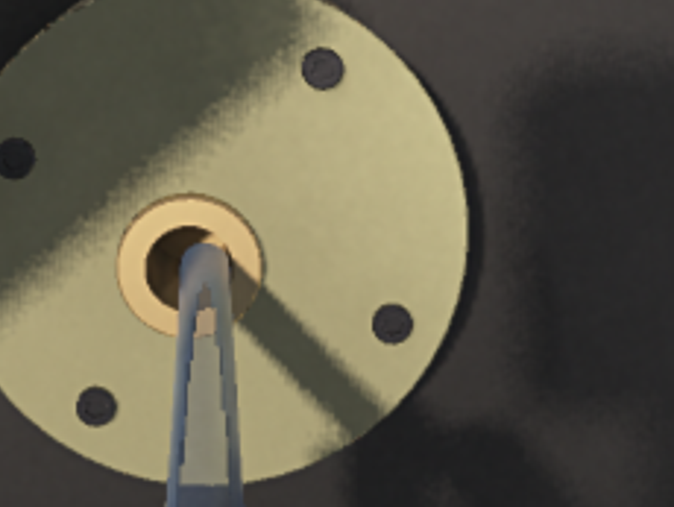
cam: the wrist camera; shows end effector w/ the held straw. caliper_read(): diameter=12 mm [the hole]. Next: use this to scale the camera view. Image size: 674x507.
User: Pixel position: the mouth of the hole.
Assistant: [188, 269]

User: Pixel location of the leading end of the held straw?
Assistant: [205, 266]

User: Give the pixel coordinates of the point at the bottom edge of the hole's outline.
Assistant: [189, 312]

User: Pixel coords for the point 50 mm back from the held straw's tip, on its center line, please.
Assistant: [205, 383]

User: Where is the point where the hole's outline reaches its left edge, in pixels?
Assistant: [144, 269]

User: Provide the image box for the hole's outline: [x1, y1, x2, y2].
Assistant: [144, 225, 233, 311]

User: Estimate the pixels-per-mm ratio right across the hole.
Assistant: 7.4

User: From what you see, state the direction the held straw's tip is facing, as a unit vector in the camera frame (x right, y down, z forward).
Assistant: [0.00, -0.32, 0.95]

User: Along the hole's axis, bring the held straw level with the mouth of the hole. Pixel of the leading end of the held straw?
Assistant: [205, 262]

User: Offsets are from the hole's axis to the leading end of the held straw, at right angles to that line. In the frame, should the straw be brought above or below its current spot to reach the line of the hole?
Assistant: Below

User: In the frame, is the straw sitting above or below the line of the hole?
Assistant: Above

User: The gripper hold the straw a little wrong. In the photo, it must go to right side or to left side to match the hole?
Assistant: Left side

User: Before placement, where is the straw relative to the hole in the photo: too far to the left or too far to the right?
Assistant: It's too far to the right.
